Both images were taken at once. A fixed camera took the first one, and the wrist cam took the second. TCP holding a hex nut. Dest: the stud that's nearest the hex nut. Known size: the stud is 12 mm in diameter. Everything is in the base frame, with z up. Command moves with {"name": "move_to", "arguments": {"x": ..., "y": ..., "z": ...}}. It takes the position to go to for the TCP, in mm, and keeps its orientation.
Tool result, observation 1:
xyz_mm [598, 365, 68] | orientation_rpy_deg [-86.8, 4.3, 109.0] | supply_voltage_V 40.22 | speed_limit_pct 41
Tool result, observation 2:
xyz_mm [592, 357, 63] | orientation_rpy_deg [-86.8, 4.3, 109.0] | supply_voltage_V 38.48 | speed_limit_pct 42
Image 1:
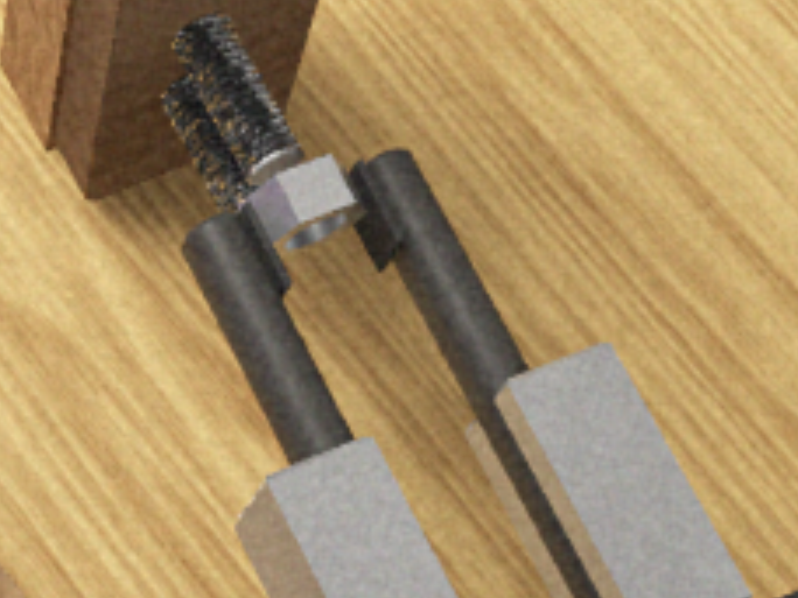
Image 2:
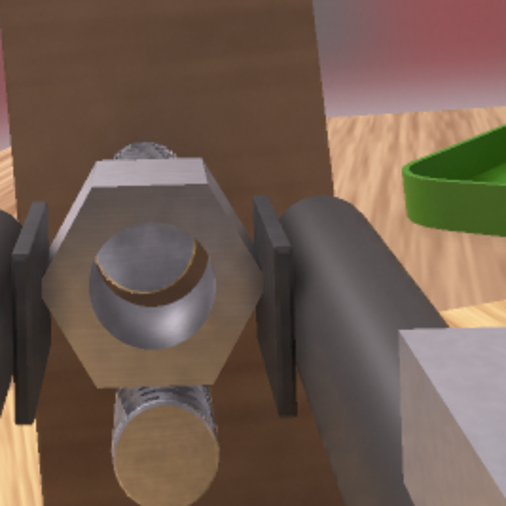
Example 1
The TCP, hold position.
{"name": "move_to", "arguments": {"x": 592, "y": 357, "z": 63}}

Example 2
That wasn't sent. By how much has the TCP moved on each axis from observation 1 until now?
[-6, -8, -5]
